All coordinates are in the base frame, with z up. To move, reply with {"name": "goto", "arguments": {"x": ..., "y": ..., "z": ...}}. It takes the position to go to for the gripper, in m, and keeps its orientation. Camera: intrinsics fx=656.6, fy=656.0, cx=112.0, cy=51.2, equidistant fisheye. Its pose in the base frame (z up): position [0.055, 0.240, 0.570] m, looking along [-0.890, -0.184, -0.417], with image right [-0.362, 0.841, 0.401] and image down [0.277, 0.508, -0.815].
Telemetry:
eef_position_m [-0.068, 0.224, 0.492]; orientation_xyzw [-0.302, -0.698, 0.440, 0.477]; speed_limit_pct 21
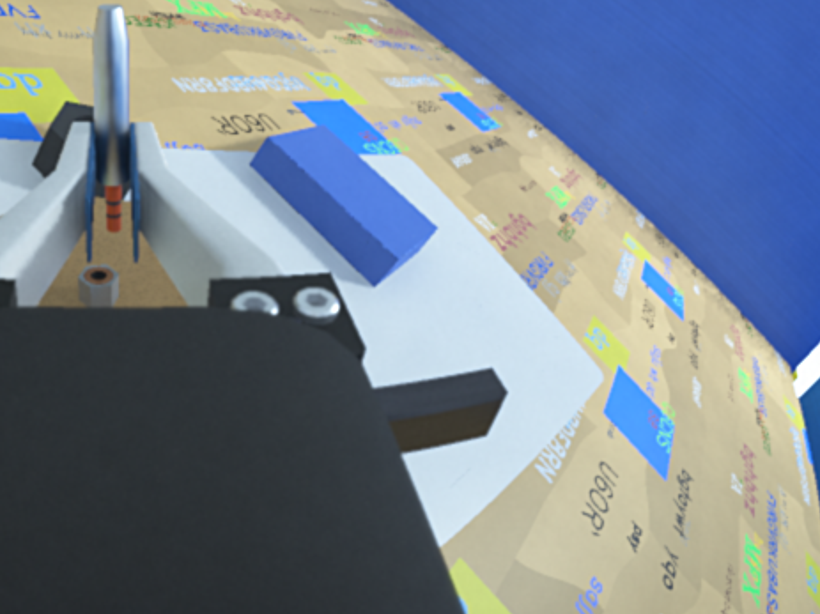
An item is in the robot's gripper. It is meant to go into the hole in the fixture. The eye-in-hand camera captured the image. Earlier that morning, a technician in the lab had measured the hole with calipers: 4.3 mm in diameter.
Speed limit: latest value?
21%
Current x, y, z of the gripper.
[-0.068, 0.224, 0.492]
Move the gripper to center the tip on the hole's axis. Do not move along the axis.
{"name": "goto", "arguments": {"x": -0.071, "y": 0.219, "z": 0.490}}
